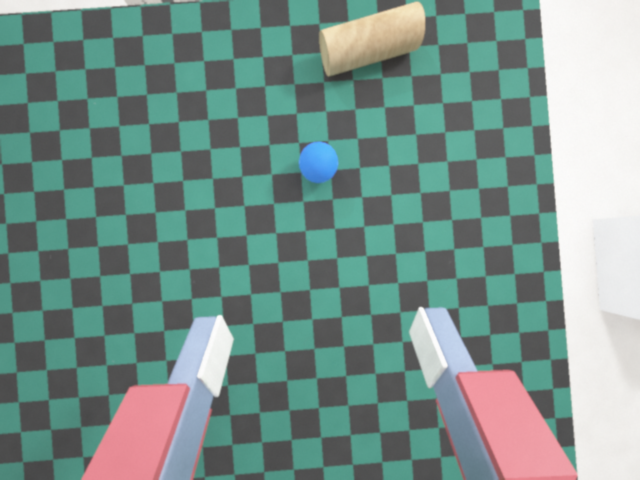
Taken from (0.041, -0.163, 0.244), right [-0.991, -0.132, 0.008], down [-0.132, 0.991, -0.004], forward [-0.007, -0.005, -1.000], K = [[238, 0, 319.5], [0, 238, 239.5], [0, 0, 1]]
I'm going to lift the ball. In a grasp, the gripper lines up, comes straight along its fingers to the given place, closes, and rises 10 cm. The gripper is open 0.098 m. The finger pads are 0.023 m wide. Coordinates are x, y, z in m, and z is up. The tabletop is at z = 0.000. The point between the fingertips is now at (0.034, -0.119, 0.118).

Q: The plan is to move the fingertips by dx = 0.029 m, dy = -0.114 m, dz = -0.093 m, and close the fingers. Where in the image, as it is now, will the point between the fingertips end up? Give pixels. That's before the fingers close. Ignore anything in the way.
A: (304, 160)

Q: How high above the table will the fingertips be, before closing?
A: 0.026 m

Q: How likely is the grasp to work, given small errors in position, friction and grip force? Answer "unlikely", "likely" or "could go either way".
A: could go either way
